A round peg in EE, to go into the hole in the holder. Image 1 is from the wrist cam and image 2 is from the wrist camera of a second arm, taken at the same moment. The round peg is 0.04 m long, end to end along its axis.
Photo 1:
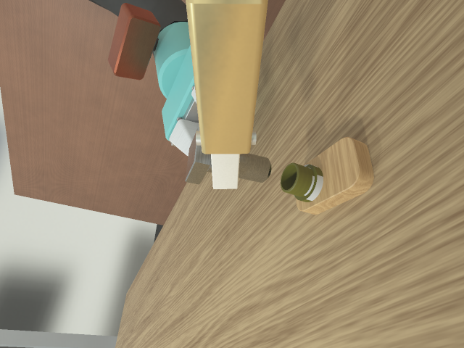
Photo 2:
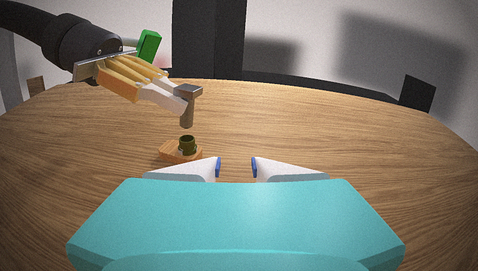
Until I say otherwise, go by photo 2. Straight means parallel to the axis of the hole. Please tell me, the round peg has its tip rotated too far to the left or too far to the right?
Too far to the left.
